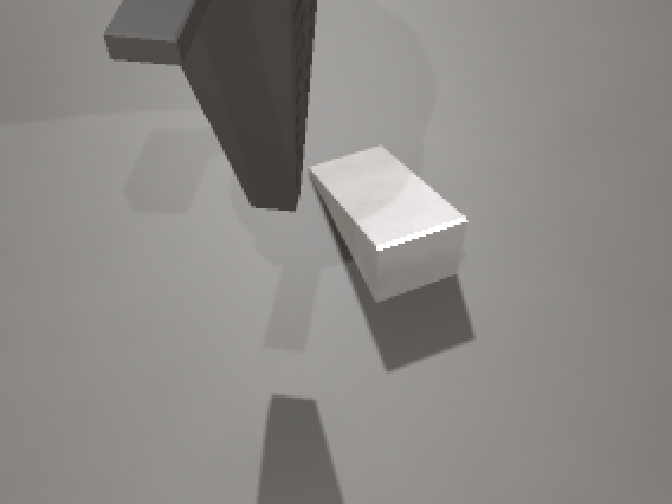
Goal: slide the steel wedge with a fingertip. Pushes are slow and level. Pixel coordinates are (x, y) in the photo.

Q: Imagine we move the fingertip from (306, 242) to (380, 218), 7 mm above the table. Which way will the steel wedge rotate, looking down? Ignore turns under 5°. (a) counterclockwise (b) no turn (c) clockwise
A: c

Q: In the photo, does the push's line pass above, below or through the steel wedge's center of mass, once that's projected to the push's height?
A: Above it

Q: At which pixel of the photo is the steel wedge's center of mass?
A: (390, 220)
